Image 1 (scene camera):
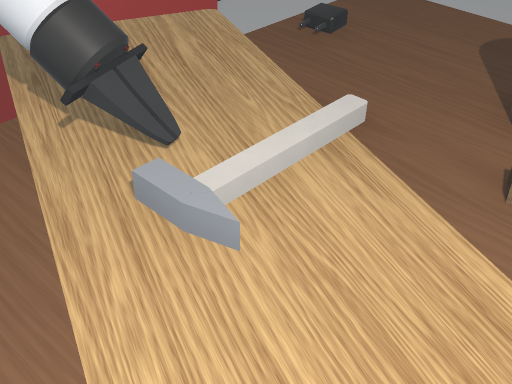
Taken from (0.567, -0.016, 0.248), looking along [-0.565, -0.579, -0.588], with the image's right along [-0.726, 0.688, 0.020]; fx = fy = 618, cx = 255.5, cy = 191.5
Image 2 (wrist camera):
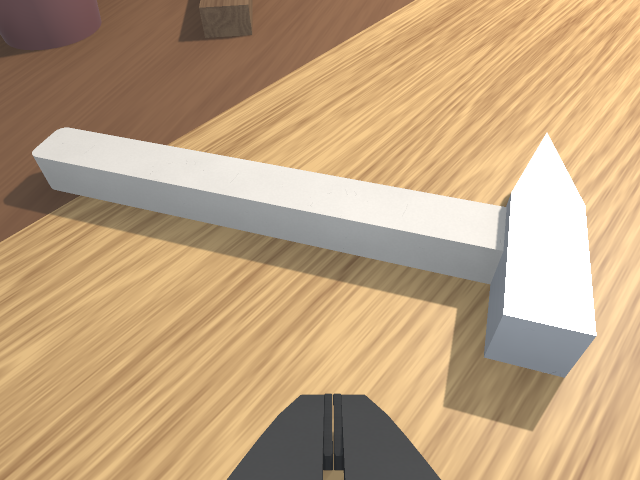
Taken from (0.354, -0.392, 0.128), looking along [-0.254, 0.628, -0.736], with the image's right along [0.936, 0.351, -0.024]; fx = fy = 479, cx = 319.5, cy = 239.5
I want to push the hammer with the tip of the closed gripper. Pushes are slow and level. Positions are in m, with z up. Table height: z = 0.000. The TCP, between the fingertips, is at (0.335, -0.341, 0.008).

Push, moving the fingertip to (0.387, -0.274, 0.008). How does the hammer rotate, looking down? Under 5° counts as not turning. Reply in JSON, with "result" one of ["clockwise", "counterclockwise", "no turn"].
{"result": "counterclockwise"}

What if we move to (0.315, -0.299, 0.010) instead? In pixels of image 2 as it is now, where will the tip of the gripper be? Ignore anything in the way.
(317, 257)

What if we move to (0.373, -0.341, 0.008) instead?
(481, 452)

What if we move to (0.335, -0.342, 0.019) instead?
(331, 383)
